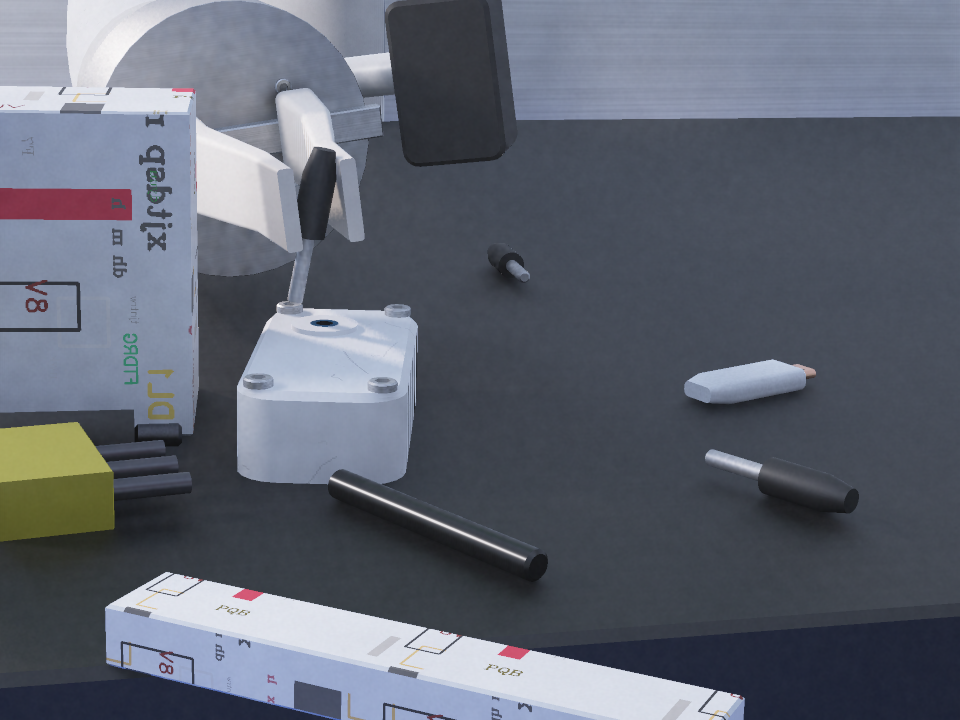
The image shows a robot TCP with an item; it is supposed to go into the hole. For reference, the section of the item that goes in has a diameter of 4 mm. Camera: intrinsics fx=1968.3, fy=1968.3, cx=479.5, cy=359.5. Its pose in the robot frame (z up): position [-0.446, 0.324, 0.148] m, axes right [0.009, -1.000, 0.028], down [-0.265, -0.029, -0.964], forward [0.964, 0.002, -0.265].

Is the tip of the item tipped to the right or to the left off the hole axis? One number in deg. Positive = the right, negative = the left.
-10.6
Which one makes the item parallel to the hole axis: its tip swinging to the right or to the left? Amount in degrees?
Right, 10.6°
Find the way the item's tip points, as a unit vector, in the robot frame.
[-0.04, 0.18, -0.98]
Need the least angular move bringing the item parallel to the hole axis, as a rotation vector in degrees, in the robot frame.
[-10, -2, 0]
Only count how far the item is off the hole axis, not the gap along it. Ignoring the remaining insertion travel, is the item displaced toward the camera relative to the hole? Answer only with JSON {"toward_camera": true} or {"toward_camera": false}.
{"toward_camera": false}
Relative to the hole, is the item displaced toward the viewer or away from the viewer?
Away from the viewer
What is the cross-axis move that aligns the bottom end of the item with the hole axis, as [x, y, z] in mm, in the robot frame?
[-5.6, -8.3, 0.0]
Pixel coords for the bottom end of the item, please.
(294, 303)
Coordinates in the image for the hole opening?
(324, 323)
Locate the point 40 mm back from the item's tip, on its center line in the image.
(324, 151)
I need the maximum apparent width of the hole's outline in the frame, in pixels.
17 px
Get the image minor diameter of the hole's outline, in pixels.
4 px
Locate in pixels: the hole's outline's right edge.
(333, 323)
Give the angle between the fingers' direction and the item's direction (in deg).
91.8°
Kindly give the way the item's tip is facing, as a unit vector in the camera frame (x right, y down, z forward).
[-0.21, 0.95, 0.22]
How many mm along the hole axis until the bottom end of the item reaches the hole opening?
4 mm
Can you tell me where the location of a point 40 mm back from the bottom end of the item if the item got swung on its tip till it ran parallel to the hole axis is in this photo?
(294, 149)
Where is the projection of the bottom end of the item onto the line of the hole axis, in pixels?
(324, 309)
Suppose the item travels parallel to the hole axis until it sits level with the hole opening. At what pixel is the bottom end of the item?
(294, 316)
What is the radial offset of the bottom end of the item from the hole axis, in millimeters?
10 mm
